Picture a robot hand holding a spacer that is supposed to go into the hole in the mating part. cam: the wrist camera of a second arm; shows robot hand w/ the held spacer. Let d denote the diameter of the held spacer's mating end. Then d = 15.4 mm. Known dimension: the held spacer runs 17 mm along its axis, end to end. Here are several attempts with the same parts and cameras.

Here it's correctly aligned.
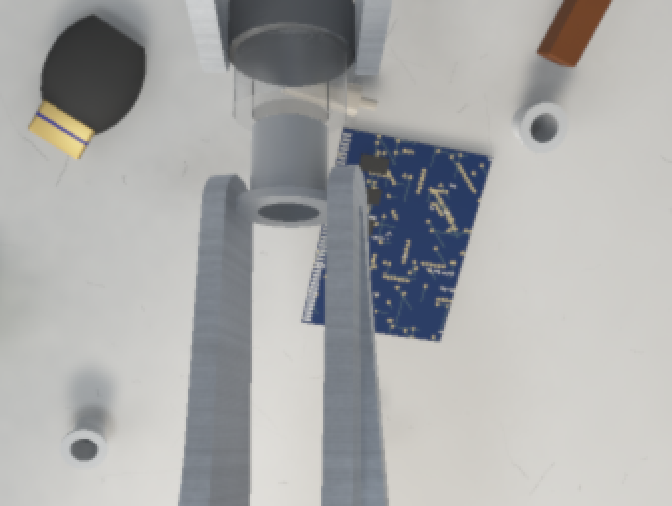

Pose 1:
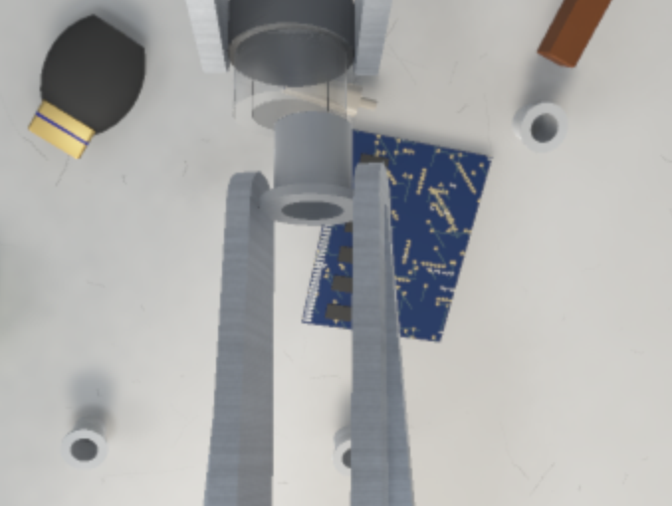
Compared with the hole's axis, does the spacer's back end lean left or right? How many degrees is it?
0 degrees

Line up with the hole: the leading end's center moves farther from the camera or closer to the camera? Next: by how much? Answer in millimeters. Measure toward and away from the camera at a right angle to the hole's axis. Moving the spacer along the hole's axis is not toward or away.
Farther, 0.6 mm

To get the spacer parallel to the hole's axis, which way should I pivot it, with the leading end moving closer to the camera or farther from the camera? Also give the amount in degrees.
0 degrees

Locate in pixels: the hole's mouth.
(290, 116)

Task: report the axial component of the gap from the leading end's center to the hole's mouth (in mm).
2.6 mm

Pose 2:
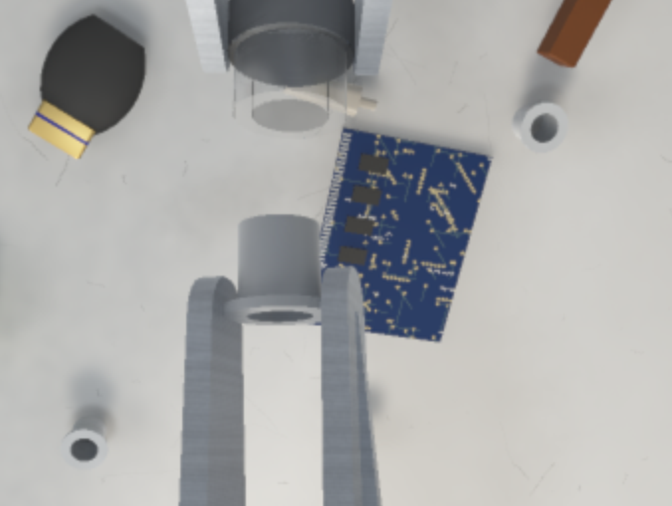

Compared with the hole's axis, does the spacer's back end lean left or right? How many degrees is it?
Right, 2 degrees

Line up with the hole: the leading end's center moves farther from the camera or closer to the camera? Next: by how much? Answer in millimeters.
Farther, 5.1 mm

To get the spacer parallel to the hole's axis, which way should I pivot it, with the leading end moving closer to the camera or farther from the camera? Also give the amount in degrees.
0 degrees

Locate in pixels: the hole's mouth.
(290, 116)

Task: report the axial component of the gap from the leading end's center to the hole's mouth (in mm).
24.4 mm

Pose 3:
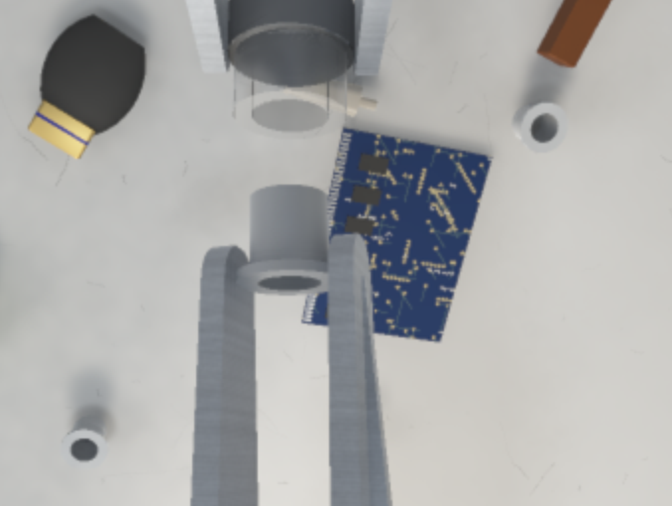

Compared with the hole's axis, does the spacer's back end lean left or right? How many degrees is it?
Right, 2 degrees

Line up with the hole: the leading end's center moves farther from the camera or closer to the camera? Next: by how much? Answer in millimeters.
0.0 mm

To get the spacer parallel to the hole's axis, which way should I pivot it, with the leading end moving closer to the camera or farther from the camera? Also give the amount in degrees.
Closer, 2 degrees

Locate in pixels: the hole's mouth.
(290, 116)

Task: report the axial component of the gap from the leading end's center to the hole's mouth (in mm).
17.1 mm

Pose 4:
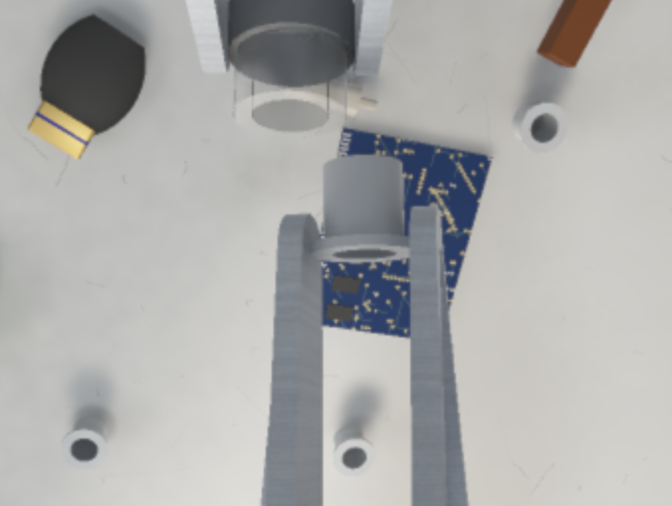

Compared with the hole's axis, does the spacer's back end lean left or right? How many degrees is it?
Right, 1 degree

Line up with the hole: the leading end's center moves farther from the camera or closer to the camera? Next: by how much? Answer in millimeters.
Farther, 3.8 mm

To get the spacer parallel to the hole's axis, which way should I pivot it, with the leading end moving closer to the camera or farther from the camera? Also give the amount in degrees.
Farther, 5 degrees

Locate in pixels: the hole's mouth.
(290, 116)

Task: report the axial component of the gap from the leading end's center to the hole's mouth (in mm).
11.8 mm

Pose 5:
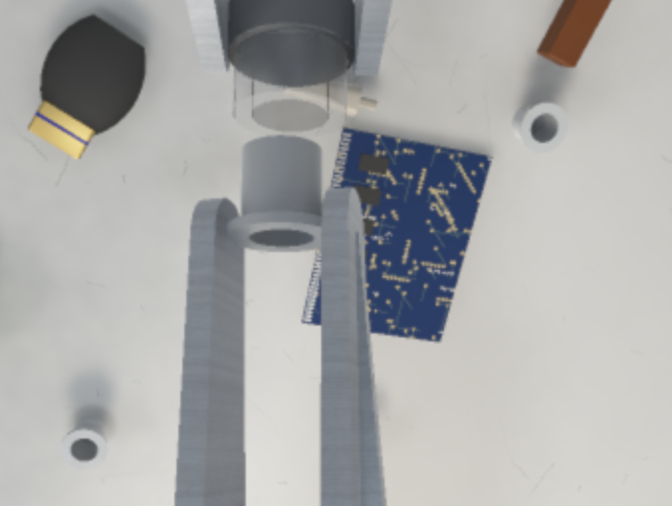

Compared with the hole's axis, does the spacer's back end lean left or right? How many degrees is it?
Right, 1 degree

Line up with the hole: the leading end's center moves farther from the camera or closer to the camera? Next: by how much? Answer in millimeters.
Farther, 5.3 mm

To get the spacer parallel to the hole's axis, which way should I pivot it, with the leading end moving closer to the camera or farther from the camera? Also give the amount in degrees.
0 degrees

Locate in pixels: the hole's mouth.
(290, 116)

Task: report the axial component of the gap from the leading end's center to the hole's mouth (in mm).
9.5 mm

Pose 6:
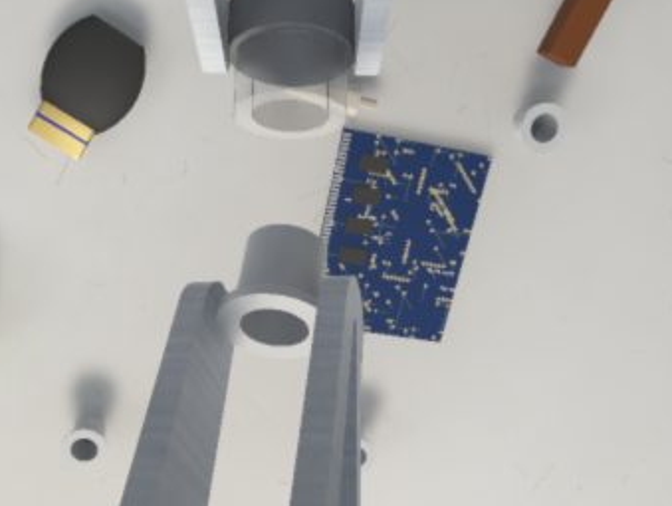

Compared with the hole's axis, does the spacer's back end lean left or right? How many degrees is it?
Left, 6 degrees

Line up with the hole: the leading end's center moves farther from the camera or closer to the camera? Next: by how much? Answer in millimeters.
Farther, 5.4 mm

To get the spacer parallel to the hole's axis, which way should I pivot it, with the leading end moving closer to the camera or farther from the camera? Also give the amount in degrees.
Closer, 23 degrees

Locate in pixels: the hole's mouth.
(290, 116)

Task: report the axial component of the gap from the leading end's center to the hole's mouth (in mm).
29.1 mm

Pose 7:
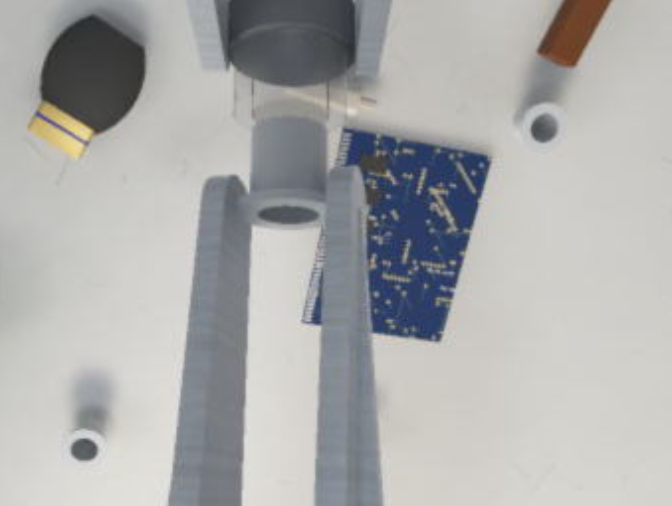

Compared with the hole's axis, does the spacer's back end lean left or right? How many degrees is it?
0 degrees

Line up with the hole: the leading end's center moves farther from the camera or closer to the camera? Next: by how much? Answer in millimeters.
0.0 mm

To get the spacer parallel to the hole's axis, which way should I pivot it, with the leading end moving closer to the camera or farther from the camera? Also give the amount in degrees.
0 degrees

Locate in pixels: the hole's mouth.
(290, 116)

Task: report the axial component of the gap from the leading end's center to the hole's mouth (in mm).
3.4 mm
